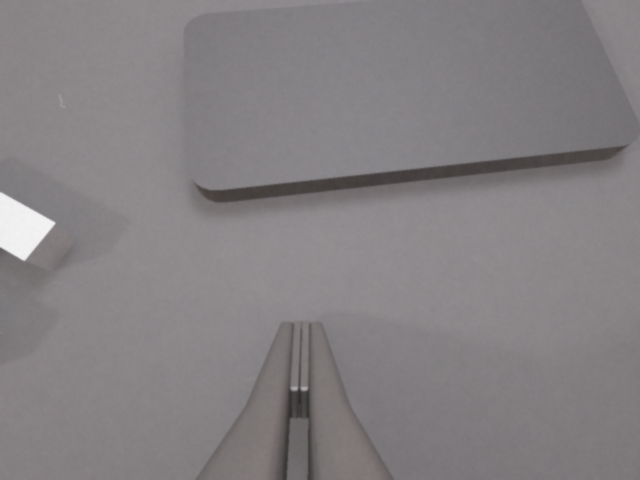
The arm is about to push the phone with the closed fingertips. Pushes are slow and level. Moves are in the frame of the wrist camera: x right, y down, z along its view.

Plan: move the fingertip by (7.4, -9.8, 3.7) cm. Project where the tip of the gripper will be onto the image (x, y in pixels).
(494, 62)

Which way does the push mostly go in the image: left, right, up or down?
up

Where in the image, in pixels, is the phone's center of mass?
(402, 85)

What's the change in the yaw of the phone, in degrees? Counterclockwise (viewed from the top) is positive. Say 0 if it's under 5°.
26

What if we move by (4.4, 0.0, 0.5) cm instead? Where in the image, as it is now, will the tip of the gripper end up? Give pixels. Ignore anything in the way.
(442, 330)

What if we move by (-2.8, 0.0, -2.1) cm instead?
(185, 353)

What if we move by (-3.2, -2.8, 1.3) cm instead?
(207, 241)
